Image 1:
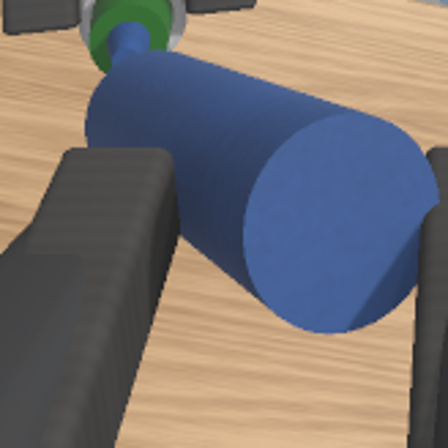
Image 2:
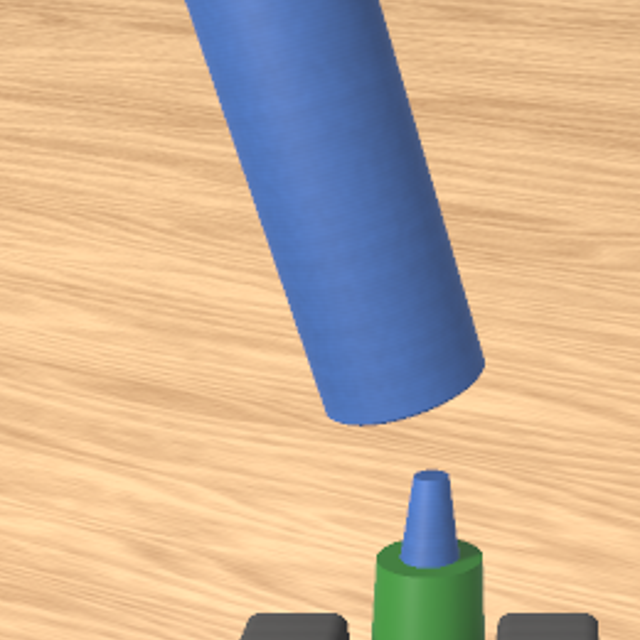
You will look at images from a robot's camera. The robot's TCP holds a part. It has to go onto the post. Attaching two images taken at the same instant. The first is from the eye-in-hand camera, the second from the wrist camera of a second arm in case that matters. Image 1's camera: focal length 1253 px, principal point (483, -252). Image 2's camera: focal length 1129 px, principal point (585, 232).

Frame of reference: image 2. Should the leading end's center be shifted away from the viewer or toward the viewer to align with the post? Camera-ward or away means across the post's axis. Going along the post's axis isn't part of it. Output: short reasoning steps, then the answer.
Image 2: leading end at (406, 386), post at (431, 475)
Image 1: leading end at (153, 118), post at (125, 61)
Let g be the gap along the axis, d the offset away from image 2's camera, and s the offset to the right in image 2
s ≈ -2.1 mm
In image 2 it looks 7.1 mm out along the axis: 0.95 g + 0.31 d = 7.1
In image 1 it looks 5.2 mm out along the axis: 0.3 g + 0.89 d + 0.33 s = 5.2
Solving: g = 6.0 mm, d = 4.6 mm
Final answer: toward
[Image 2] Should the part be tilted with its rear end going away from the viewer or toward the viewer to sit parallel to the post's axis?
away
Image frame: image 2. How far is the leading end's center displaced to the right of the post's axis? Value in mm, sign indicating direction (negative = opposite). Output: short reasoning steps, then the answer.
Leading end at (406, 386), post at (431, 475)
Gap along the axis ≈ 5.9 mm
Pushed straight on, it lands at (405, 457)
Its miss has a component of 26.2 px to the left
Scale that way ≈ 12.64 px/mm
Offset = 26.2 / 12.64 = 2.1 mm
Final answer: -2.1
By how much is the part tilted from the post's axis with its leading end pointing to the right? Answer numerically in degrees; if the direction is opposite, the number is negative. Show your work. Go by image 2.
Leading end at (406, 386)
30 mm back along its center line: (292, 25)
If it were straight, that would be at (412, 13)
The difference has a component of 116.9 px to the left
At about 13.39 px/mm, that's 116.9 / 13.39 = 8.7 mm
Its rear end leans asin(8.7 / 30) = 17° that way, so its leading end points to the right
Final answer: +17
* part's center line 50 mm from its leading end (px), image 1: (339, 218)
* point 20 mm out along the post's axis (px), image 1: (114, 132)
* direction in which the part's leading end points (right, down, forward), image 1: [-0.47, 0.13, 0.87]
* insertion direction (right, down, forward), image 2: [-0.03, 0.99, 0.11]
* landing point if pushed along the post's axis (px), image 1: (155, 98)
